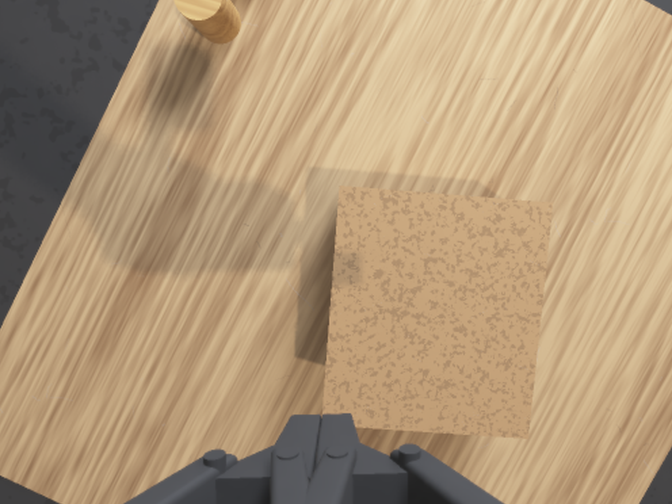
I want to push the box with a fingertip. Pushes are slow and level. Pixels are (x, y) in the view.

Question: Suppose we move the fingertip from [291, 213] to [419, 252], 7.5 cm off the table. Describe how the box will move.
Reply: It slides, and turns clockwise by about 20° (seen from above).
